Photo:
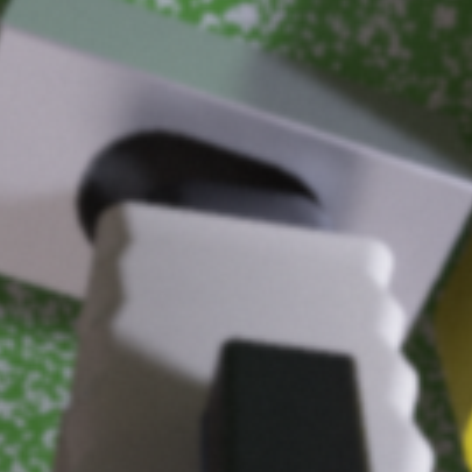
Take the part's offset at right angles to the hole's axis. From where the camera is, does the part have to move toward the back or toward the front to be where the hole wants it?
front

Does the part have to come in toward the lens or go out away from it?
in

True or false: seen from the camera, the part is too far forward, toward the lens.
False

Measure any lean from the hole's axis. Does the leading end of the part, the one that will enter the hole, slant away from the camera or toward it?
toward

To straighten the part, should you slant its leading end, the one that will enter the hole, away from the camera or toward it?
away

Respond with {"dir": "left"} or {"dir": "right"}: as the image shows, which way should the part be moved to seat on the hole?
{"dir": "left"}

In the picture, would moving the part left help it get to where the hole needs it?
Yes

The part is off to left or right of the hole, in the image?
Right

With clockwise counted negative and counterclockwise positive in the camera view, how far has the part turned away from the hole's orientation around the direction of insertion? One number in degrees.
+9.9°
